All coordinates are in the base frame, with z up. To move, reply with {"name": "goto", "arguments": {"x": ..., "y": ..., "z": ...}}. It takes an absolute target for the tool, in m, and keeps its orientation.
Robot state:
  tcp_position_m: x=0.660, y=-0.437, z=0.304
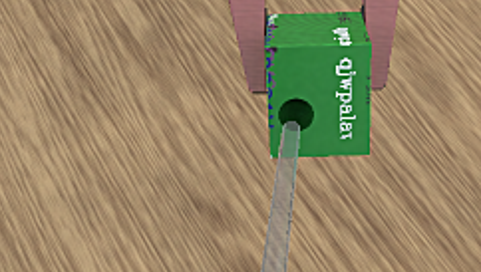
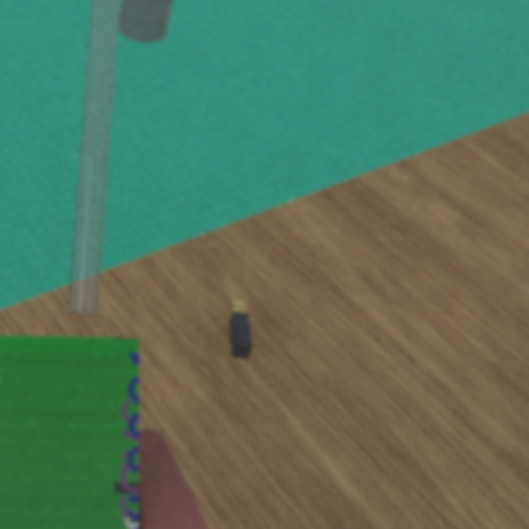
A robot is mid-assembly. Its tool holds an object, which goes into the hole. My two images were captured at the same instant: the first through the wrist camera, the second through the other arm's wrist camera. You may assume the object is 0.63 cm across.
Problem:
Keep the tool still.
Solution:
{"name": "goto", "arguments": {"x": 0.660, "y": -0.437, "z": 0.304}}
